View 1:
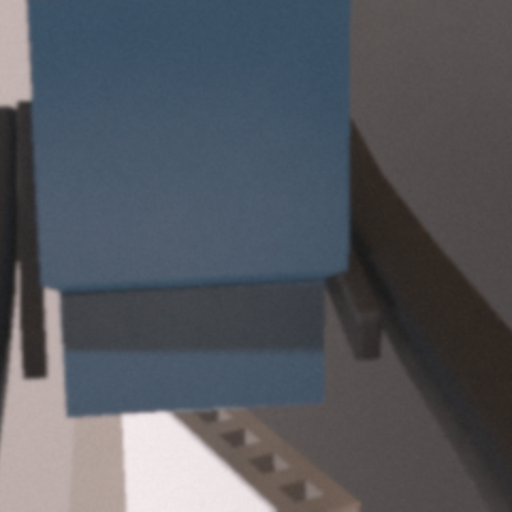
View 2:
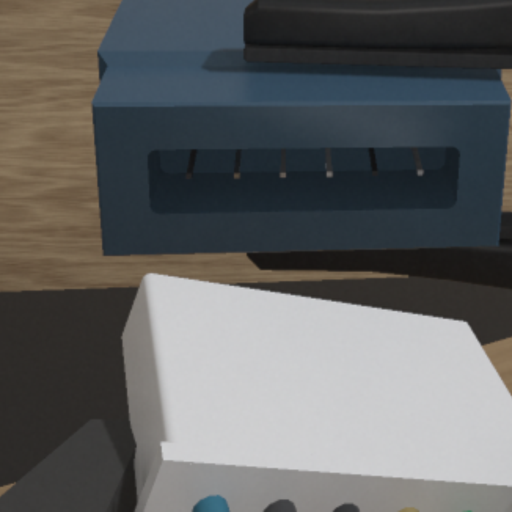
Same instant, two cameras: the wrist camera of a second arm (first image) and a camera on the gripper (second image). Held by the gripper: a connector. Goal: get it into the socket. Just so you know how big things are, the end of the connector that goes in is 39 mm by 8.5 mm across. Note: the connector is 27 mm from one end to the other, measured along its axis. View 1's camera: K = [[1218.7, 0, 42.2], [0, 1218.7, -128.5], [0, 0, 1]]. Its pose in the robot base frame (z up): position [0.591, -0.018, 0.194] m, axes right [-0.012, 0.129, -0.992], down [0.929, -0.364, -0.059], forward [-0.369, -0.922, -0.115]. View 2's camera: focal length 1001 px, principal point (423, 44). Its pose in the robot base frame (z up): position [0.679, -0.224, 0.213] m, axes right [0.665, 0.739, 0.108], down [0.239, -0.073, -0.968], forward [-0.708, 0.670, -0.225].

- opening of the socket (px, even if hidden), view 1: (159, 251)
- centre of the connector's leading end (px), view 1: (225, 426)
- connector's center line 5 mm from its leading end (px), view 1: (227, 470)
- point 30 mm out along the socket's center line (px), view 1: (166, 495)
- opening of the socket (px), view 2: (306, 180)
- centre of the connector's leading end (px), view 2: (305, 329)
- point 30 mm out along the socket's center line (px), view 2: (311, 324)
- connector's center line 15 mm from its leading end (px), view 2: (339, 422)
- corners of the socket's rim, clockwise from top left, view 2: (146, 149), (460, 146), (456, 208), (150, 214)
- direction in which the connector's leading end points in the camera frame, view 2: [-0.32, -0.35, 0.88]
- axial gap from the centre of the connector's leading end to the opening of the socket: 21.9 mm
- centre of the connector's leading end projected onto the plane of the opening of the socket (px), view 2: (303, 226)
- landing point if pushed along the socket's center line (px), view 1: (222, 246)
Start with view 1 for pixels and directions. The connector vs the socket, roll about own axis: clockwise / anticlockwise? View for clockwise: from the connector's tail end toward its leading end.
clockwise
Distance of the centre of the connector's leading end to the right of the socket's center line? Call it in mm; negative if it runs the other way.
6.7
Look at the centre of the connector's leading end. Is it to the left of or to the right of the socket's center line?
right
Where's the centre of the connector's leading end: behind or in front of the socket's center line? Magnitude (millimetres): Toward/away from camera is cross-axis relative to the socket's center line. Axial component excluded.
1.2 mm behind
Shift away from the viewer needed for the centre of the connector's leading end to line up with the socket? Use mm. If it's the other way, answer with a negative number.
-1.2
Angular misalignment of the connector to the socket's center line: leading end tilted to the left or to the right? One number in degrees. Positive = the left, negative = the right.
1
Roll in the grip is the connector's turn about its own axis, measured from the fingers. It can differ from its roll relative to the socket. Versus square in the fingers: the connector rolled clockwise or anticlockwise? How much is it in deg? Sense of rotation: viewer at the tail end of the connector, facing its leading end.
19° clockwise
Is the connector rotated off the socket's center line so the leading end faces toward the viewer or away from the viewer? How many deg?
12° away
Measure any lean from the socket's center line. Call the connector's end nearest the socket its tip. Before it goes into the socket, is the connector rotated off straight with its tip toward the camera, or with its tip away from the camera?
It's rotated with its tip away from the camera.
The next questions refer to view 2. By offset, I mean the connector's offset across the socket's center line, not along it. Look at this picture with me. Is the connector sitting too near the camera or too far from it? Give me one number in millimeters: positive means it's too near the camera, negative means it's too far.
-6.8 mm
